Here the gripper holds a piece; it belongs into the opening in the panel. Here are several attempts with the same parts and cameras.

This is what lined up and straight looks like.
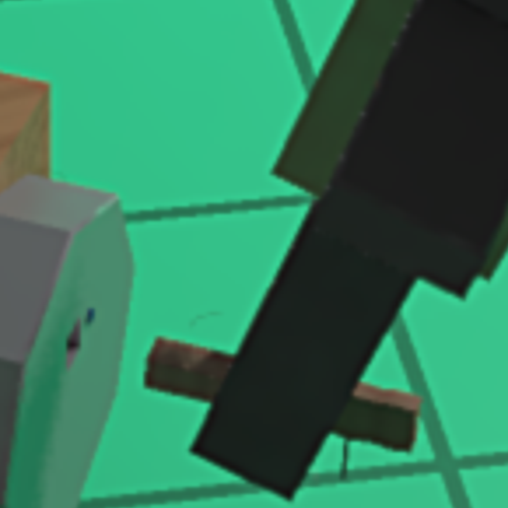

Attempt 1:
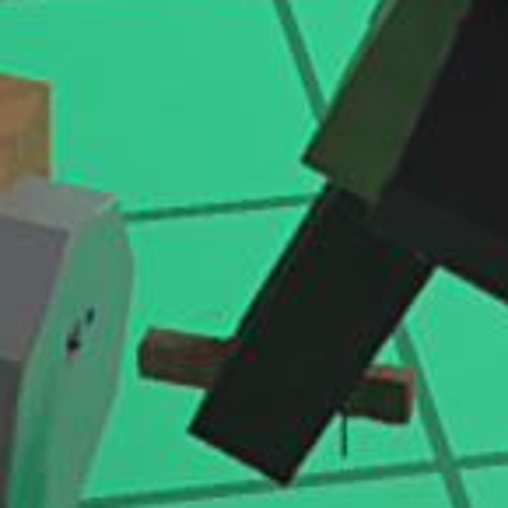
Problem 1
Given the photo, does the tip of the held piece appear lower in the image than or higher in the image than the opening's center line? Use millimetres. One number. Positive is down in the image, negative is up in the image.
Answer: -1.0
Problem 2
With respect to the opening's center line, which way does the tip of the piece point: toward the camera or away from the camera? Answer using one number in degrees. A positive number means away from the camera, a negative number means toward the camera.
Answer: +3
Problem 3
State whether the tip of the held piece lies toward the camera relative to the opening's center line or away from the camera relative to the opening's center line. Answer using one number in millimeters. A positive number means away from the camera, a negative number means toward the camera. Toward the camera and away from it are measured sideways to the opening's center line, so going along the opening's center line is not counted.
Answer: -0.9
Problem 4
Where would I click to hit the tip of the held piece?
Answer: (143, 351)

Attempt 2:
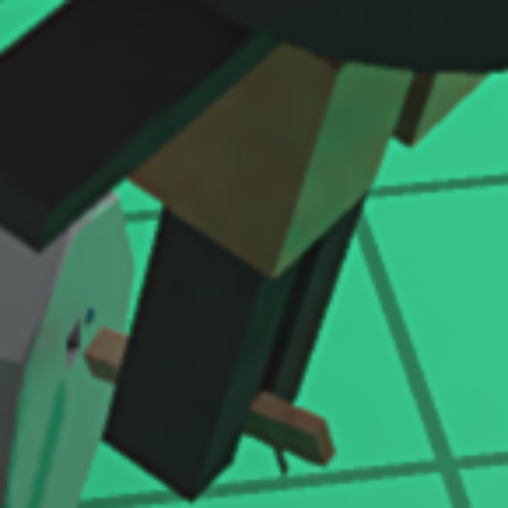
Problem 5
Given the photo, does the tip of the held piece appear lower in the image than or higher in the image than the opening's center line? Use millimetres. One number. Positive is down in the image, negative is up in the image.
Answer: +0.2
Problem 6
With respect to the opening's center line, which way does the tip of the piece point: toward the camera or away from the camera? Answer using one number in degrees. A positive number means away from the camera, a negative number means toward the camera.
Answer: +17
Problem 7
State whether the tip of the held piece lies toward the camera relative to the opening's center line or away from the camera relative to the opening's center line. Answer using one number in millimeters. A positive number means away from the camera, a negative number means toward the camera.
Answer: -0.1
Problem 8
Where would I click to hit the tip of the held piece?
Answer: (97, 350)

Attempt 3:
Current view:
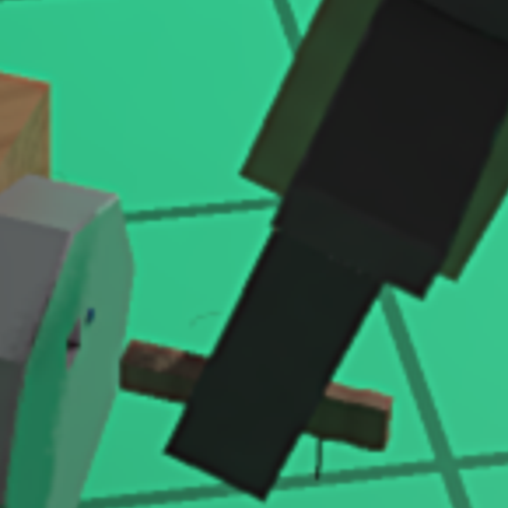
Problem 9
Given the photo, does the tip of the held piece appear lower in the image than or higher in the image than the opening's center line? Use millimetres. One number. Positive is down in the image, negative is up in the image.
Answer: +1.0
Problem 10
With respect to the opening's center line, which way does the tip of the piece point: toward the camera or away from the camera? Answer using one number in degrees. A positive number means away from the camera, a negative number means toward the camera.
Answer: +1
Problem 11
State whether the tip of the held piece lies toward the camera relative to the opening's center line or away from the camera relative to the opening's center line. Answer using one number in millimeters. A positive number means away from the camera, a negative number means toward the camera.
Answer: +1.1
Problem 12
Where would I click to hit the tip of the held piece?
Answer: (124, 364)
